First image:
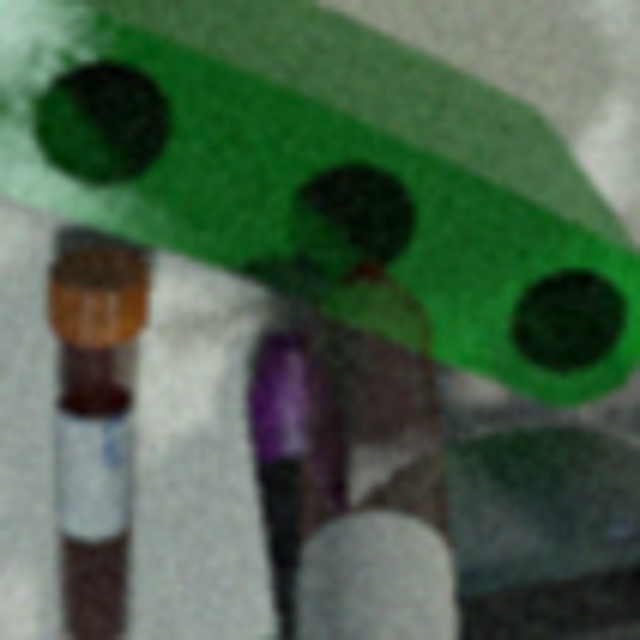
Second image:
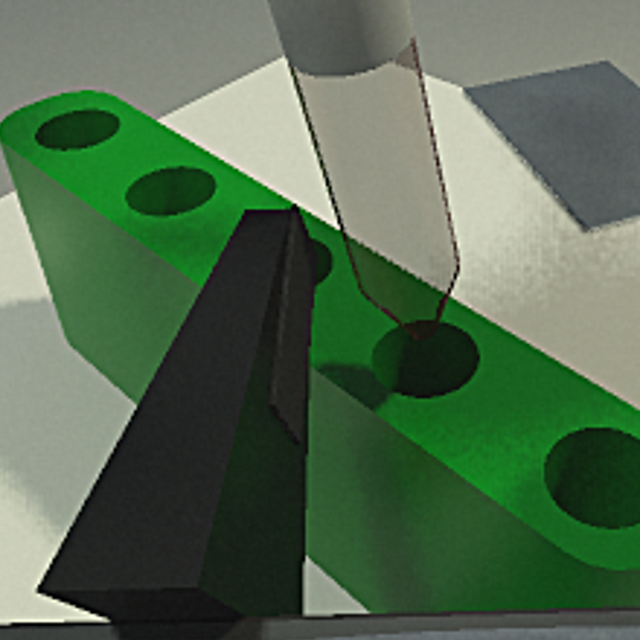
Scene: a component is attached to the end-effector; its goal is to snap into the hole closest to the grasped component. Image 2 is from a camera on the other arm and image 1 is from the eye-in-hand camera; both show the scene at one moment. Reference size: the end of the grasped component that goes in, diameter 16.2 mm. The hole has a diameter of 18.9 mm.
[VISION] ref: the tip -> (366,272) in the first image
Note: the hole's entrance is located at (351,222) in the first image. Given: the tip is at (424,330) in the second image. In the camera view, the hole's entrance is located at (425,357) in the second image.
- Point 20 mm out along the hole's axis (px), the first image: (371,285)
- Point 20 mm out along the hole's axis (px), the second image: (423,269)
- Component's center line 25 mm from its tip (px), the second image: (395,220)
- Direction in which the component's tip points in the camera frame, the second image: [0.11, 0.75, 0.66]
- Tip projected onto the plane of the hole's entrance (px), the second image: (425,371)
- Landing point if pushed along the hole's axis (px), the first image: (357,243)
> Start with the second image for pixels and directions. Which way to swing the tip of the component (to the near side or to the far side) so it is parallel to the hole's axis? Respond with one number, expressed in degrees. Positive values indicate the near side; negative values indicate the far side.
6
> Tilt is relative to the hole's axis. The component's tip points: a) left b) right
b
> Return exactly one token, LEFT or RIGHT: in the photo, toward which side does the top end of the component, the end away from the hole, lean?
LEFT
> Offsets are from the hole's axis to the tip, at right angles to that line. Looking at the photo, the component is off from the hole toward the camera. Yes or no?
Yes
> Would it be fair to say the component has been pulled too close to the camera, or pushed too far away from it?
pulled
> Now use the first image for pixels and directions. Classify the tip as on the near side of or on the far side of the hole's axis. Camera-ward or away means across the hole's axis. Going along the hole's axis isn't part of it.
Far side
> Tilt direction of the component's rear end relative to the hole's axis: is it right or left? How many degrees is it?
Left, 8 degrees
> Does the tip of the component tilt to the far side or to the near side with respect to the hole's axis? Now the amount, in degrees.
Near side, 6 degrees
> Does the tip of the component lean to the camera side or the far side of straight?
It leans to the camera side, by 6°.
